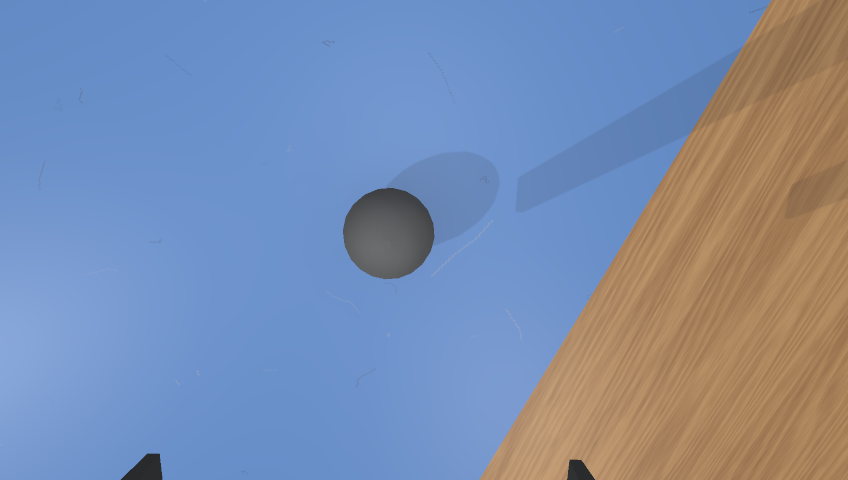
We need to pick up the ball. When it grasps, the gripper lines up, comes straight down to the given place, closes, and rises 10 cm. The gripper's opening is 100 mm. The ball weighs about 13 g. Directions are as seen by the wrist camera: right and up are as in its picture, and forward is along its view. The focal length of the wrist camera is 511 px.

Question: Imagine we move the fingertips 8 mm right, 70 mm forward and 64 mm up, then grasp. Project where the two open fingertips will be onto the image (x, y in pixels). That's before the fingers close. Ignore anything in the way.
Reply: (277, 225) and (537, 231)

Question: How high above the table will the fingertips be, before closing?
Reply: 13 mm

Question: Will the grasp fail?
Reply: No
